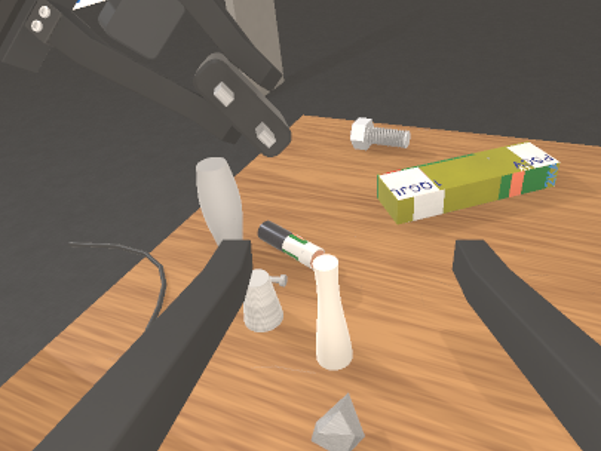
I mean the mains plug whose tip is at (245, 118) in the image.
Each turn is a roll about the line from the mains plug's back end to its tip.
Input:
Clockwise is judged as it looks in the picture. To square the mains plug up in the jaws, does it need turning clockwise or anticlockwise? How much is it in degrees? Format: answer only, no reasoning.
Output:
10 deg anticlockwise
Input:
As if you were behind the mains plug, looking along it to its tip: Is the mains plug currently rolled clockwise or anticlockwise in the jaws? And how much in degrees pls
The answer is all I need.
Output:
10 deg anticlockwise
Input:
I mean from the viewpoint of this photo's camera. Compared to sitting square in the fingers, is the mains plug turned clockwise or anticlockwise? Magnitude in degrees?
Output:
10 deg clockwise
